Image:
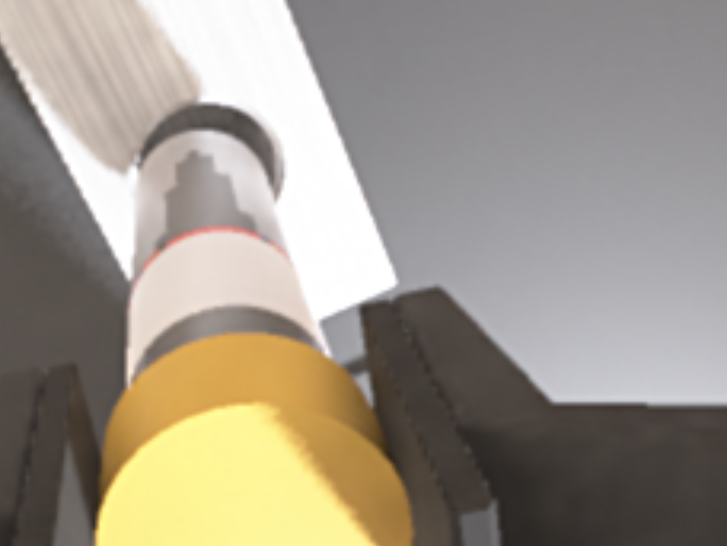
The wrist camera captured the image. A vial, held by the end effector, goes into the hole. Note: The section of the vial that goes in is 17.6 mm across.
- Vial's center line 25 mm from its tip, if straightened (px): [225, 279]

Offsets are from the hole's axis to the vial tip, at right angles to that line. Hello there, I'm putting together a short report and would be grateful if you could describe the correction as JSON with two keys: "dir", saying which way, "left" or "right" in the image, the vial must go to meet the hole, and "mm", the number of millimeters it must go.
{"dir": "right", "mm": 1.8}

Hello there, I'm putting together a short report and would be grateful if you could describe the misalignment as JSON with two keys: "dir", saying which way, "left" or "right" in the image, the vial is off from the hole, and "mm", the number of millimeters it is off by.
{"dir": "left", "mm": 1.8}
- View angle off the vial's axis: 16.7 degrees
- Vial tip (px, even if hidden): [200, 195]
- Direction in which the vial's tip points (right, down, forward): [0.00, -0.44, 0.90]

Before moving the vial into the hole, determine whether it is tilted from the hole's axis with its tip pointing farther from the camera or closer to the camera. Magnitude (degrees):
6.3 degrees farther
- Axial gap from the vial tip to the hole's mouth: 0.43 cm
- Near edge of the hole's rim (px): [187, 109]

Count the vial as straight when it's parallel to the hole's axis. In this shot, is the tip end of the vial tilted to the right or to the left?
It's tilted to the right.

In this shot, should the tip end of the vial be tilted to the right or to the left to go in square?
It should be tilted to the left.

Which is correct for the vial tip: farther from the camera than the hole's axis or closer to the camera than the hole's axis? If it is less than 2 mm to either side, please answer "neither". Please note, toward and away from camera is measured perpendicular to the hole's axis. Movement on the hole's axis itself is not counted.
neither

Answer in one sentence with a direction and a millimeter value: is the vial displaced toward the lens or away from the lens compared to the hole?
It is displaced 0.8 mm away from the lens.
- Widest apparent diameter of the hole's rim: 142 px
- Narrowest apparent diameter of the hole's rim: 131 px
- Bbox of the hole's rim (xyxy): [137, 105, 277, 239]
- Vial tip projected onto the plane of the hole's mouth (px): [196, 183]
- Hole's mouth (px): [207, 174]
